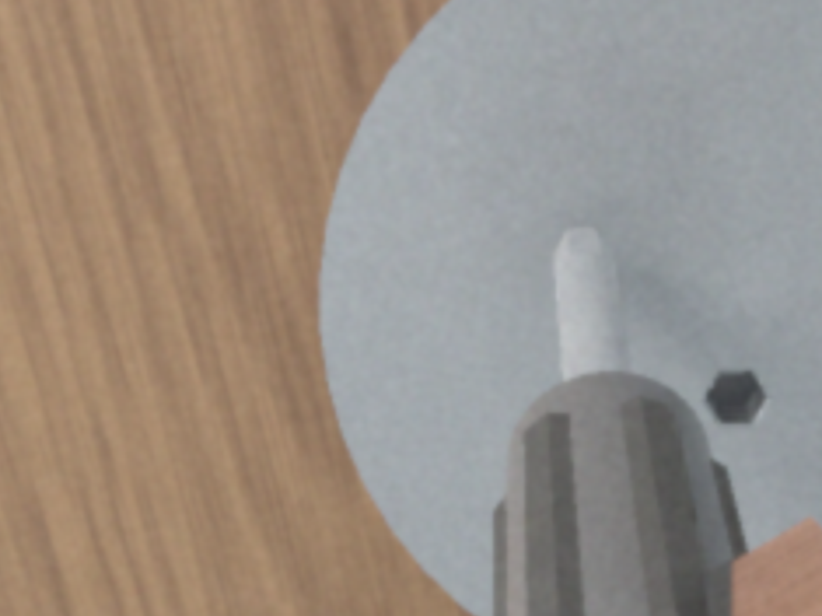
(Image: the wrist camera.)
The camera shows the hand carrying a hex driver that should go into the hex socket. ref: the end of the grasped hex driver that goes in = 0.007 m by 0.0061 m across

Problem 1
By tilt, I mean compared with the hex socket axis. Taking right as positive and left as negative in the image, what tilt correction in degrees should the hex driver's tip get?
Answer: 3°
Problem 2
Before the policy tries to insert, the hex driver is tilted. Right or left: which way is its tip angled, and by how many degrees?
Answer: Left, 3 degrees
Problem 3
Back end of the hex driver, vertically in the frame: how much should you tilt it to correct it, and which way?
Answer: 7°, up
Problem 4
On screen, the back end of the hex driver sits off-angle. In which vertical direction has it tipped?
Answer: Down
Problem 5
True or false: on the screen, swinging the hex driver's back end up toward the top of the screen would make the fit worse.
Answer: False
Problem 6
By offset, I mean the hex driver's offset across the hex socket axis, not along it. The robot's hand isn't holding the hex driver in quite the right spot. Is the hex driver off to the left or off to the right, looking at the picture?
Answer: It's off to the left.
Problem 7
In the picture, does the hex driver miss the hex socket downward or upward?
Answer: It misses upward in the picture.
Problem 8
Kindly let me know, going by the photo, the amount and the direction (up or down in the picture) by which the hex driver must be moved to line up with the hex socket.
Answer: Down, 19.6 mm
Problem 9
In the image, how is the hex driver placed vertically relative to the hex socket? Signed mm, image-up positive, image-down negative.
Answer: +19.6 mm
